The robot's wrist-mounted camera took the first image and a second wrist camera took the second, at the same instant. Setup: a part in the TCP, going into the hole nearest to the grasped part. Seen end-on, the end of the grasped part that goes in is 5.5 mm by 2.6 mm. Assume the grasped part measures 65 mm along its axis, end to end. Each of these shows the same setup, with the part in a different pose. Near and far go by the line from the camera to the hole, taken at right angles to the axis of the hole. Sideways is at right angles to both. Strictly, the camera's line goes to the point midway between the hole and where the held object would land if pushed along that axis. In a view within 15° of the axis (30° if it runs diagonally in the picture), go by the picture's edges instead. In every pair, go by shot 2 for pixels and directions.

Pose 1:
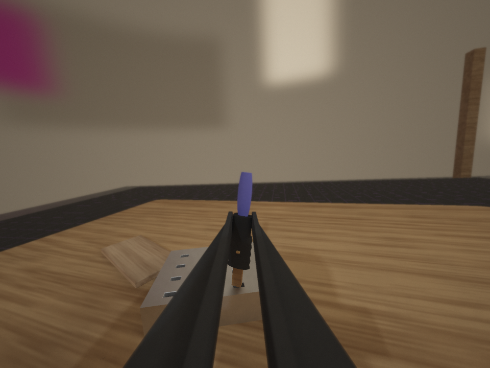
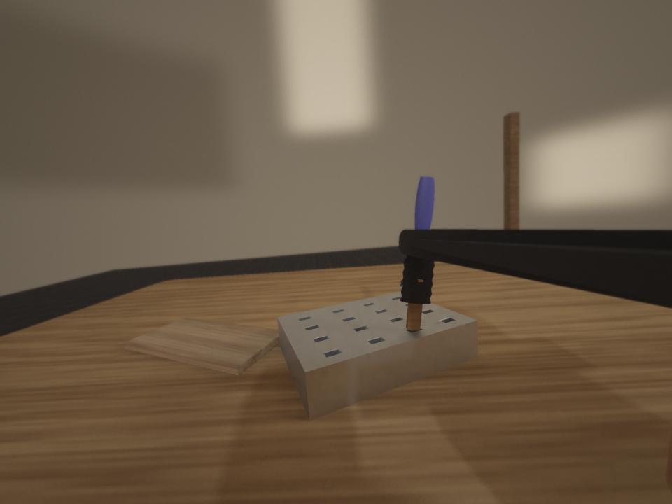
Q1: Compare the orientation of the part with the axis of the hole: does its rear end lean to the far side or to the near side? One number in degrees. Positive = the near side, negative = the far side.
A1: -4
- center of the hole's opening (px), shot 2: [414, 329]
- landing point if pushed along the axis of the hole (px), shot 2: [412, 330]
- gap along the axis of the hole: 0.6 mm

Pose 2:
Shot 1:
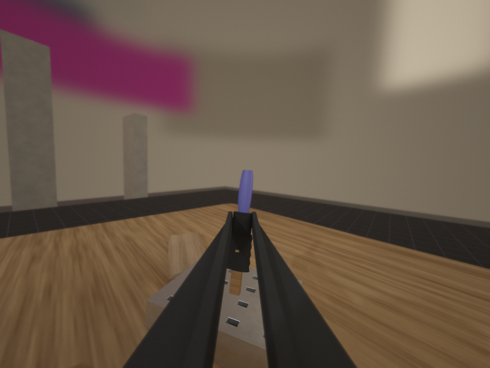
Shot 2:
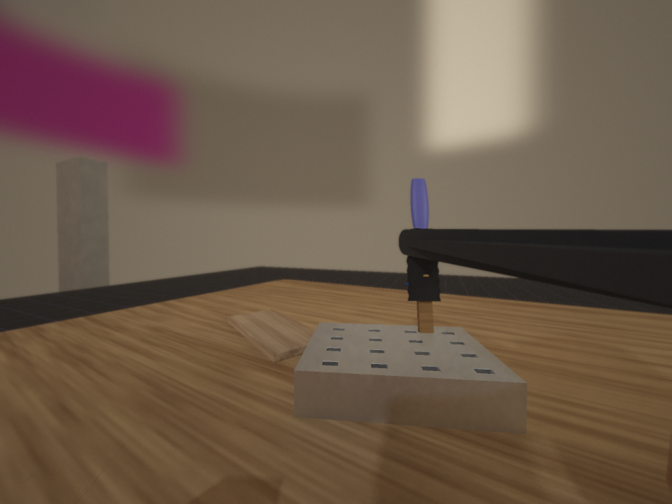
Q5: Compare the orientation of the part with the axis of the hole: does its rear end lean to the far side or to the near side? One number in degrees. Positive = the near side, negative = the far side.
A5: -12
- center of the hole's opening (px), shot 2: [430, 368]
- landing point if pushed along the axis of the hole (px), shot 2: [425, 363]
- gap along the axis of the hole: 12.4 mm

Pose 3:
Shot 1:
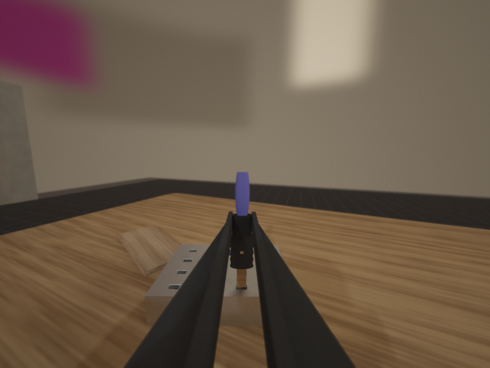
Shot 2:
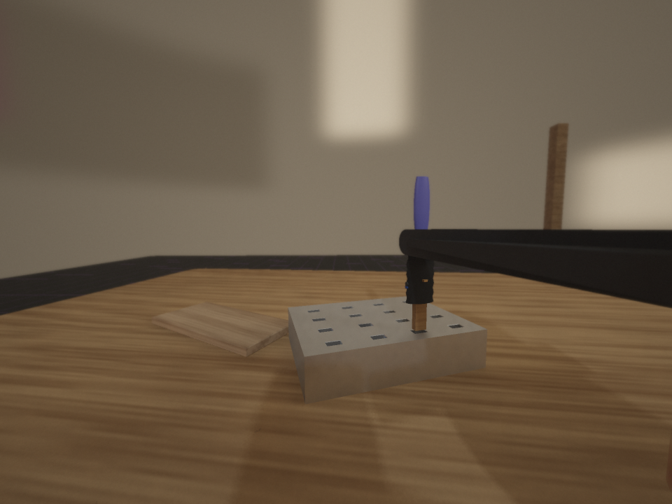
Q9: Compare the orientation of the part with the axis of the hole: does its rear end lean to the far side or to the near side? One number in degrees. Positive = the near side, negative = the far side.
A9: 0
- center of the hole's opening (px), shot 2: [419, 331]
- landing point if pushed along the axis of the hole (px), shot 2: [419, 331]
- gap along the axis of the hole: 0.9 mm

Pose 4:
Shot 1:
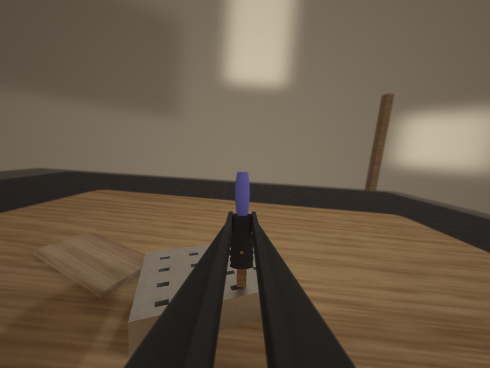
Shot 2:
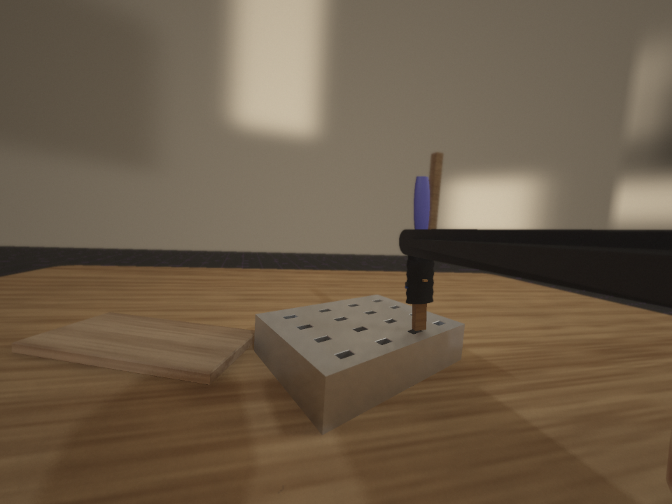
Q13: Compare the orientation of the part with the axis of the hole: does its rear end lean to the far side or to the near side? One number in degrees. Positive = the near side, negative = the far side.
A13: 1
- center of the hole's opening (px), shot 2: [414, 331]
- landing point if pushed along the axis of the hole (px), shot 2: [419, 329]
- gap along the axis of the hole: 0.3 mm
